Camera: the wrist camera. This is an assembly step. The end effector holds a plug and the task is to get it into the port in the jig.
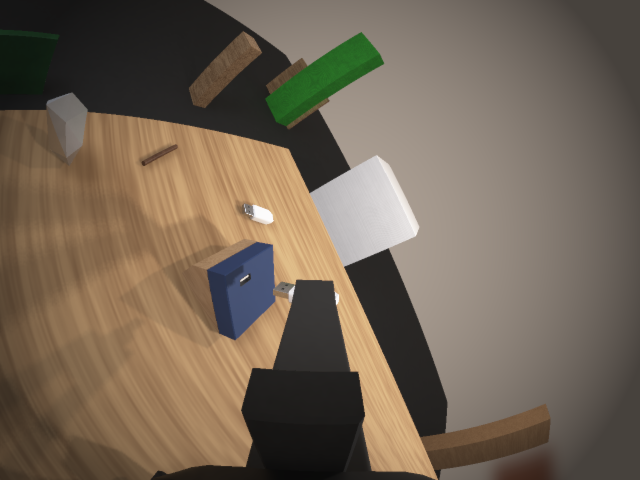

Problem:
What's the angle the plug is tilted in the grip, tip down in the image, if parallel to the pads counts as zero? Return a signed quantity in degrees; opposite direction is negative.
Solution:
0.0

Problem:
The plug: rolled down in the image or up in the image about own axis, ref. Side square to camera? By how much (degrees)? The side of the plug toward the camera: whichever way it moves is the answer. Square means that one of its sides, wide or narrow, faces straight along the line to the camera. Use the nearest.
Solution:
Down, 34.1°

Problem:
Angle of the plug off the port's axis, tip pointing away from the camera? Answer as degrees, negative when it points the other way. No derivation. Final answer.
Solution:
0.2
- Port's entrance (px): (245, 279)
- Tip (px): (277, 288)
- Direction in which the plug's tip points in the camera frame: [-0.93, -0.14, 0.33]
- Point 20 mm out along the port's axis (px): (269, 286)
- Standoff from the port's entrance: 25.7 mm
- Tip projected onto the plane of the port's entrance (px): (245, 279)
